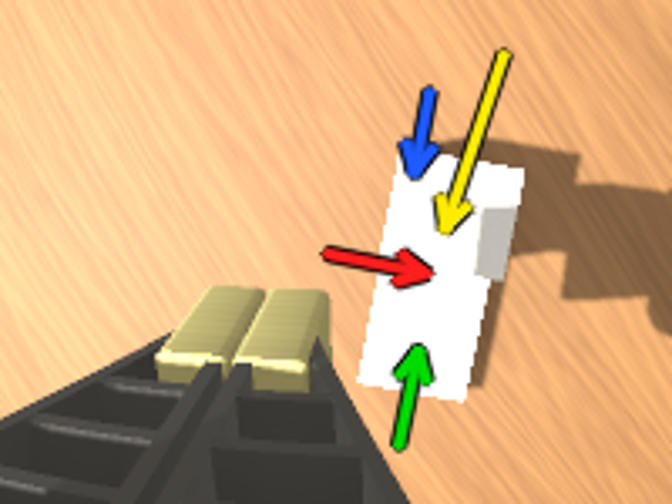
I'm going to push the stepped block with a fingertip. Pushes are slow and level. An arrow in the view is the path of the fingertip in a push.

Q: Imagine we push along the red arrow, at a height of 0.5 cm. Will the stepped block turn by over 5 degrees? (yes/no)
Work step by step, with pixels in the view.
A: The push goes from [327, 253] to [426, 273].
In the view, it goes mostly right.
The center of mass is at [440, 246]. Projected to the push's height, it's at [439, 242].
The push's line passes below the center of mass.
Pushing right, below the center of mass, turns it counterclockwise.
Answer: yes
